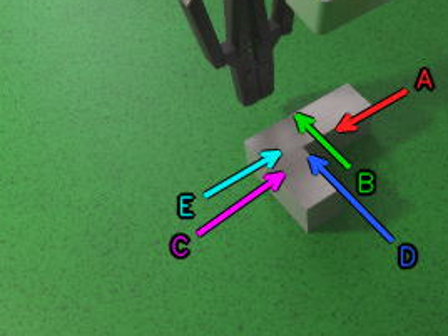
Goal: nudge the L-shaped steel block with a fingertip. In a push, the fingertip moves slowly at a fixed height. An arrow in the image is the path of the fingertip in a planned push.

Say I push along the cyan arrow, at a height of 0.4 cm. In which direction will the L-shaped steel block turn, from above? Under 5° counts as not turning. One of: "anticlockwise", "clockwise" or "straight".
clockwise

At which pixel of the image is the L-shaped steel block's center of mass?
(308, 152)

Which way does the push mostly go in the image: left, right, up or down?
right

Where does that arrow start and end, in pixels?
From (206, 195) to (277, 153)
